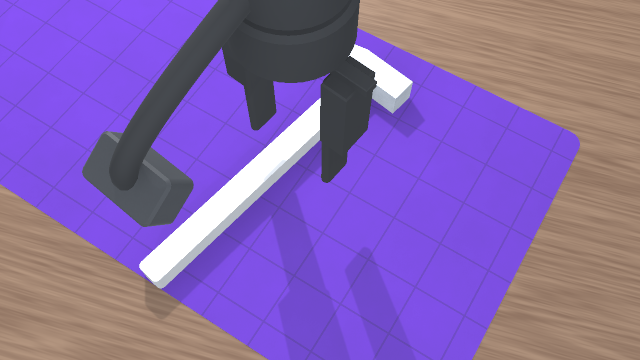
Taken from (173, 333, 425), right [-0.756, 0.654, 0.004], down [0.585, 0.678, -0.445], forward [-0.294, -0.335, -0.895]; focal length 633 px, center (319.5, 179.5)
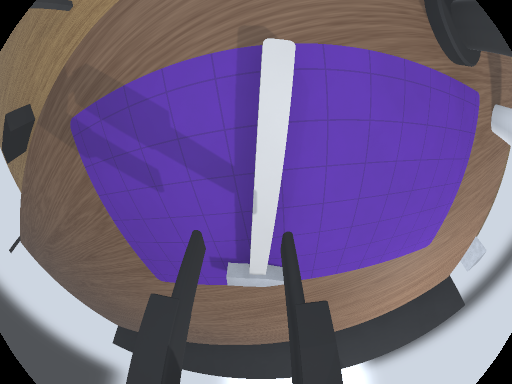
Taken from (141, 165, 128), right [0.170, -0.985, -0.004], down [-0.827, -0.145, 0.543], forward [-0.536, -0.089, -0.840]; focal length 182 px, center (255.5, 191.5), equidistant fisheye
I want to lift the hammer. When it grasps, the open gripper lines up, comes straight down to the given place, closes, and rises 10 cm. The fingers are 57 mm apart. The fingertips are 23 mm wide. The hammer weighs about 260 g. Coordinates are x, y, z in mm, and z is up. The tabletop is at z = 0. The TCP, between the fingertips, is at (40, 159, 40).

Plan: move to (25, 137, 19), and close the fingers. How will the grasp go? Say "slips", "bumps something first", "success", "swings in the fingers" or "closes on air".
closes on air

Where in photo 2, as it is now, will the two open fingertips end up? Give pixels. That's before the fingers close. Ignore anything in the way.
(233, 237) and (297, 237)
